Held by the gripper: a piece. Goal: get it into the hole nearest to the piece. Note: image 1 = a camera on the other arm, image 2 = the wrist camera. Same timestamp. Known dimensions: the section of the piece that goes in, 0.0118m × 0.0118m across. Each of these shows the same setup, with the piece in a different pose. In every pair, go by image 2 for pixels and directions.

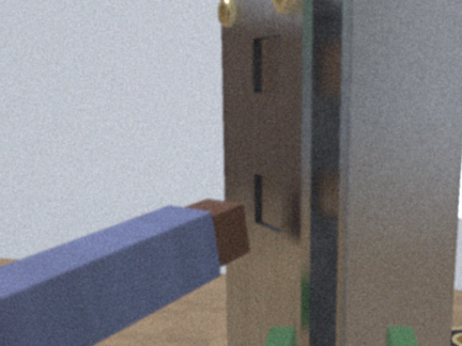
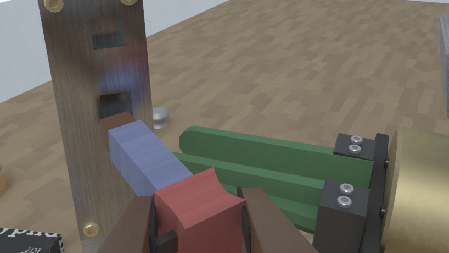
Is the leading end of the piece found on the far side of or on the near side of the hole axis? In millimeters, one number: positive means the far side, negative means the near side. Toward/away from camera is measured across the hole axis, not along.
4.3
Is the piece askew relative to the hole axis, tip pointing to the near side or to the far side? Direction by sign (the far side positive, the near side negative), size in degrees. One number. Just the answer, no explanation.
-11
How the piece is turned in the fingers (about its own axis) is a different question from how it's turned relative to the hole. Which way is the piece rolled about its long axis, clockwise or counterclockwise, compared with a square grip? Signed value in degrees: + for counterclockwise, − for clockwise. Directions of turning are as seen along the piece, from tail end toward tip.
-5
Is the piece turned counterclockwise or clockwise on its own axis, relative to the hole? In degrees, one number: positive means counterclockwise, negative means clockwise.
0
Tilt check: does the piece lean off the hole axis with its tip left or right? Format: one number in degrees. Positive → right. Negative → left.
-16
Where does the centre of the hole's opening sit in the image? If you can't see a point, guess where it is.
[116, 107]
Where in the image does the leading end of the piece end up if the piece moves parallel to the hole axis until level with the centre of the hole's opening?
[112, 118]
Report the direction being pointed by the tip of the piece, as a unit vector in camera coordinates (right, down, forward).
[-0.57, -0.45, 0.69]

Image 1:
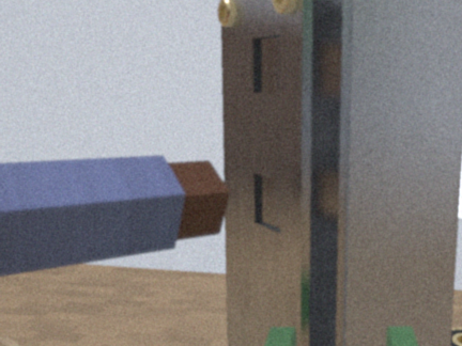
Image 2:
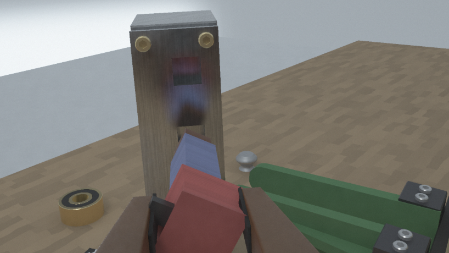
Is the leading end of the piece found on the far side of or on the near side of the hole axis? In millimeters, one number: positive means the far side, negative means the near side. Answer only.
-2.8
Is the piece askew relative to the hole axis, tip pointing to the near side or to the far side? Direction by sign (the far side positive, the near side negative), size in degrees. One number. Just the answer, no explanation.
0
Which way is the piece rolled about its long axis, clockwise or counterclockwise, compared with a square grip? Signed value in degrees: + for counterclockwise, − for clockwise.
-28
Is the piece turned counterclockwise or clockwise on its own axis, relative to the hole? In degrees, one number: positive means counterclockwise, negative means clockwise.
-28
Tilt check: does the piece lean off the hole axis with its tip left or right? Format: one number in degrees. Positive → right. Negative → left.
1
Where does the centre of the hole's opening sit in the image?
[191, 138]
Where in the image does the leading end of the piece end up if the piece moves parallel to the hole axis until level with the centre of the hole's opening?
[191, 133]
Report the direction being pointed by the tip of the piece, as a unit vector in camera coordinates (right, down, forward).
[-0.07, -0.29, 0.95]

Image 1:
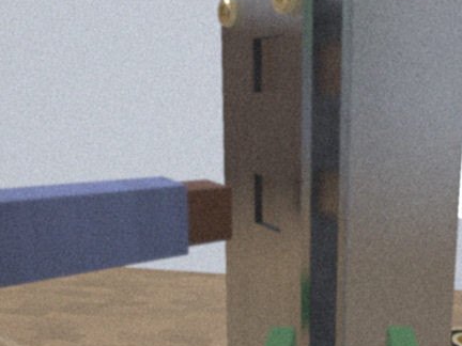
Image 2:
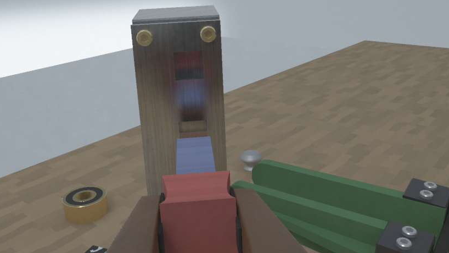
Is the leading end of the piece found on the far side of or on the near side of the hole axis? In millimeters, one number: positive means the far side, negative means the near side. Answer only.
0.0
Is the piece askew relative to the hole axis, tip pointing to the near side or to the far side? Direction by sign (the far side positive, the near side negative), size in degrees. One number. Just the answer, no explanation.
0
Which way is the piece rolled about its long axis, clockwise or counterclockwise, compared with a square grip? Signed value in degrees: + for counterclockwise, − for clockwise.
0
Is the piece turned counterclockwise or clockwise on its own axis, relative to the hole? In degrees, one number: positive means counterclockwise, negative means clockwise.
0
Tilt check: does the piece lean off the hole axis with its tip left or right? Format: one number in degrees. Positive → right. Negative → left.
0
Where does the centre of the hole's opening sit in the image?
[193, 134]
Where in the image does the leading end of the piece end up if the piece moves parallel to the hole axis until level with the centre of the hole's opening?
[193, 134]
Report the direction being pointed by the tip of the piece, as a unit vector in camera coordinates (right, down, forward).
[-0.07, -0.29, 0.95]

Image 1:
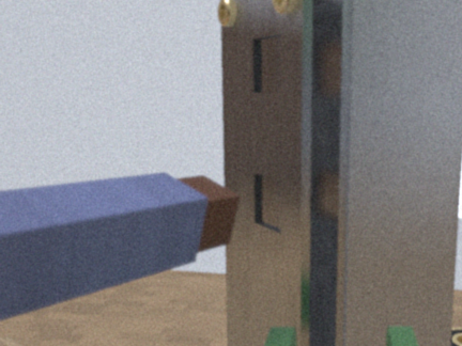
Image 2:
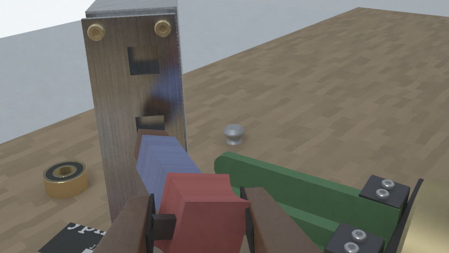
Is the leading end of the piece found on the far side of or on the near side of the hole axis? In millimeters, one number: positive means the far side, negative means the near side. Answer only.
0.1
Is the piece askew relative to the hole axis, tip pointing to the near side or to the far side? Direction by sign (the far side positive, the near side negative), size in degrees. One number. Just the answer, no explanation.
4
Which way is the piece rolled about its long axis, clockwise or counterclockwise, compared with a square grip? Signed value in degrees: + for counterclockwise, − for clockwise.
-16
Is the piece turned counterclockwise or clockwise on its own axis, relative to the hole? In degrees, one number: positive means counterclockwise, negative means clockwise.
-16
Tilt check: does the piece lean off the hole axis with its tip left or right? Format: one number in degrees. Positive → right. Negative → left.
-17
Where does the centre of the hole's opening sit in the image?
[150, 129]
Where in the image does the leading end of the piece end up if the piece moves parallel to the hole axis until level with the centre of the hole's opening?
[150, 129]
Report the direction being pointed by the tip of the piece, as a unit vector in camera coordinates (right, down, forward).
[-0.38, -0.32, 0.87]
